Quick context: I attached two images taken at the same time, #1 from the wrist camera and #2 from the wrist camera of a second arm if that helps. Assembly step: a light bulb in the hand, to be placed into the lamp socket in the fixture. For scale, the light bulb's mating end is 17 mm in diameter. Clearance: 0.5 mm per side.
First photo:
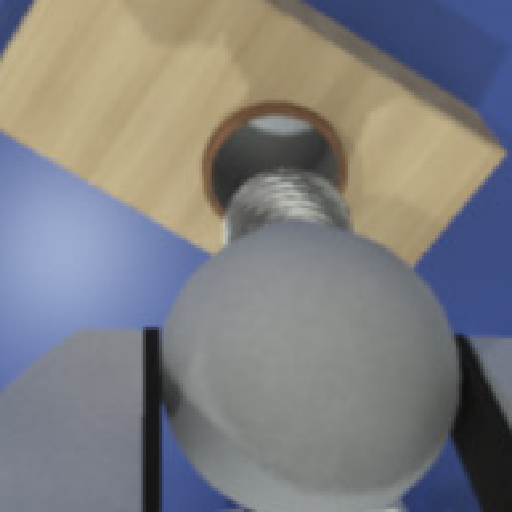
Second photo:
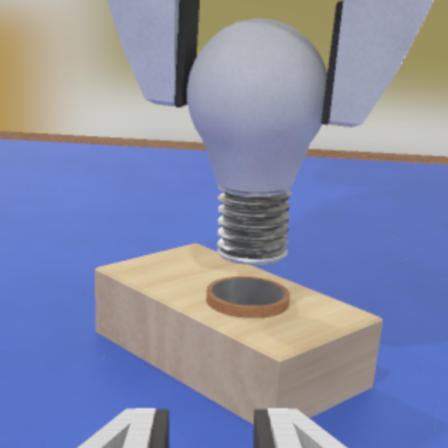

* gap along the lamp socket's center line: 10.6 mm
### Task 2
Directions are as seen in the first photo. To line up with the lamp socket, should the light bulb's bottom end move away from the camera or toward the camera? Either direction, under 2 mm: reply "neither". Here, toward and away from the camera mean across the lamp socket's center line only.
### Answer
toward
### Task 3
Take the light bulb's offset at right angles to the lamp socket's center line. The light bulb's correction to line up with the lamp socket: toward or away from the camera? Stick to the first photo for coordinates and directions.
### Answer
Toward
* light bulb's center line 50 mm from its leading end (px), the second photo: (260, 25)
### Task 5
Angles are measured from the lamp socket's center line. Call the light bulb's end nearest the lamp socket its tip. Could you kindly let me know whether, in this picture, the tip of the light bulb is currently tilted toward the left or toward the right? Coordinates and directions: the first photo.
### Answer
The tip is tilted toward the right.
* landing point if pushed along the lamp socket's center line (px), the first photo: (279, 192)
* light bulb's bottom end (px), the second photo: (252, 253)
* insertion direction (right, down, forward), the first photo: [0.07, -0.37, 0.92]
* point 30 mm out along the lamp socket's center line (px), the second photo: (257, 169)
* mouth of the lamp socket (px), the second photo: (248, 291)
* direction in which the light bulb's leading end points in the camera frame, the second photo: [-0.01, 0.90, 0.43]
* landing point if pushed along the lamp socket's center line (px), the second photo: (249, 295)
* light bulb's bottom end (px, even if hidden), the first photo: (286, 223)
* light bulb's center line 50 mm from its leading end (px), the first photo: (315, 451)
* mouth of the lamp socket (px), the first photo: (274, 175)
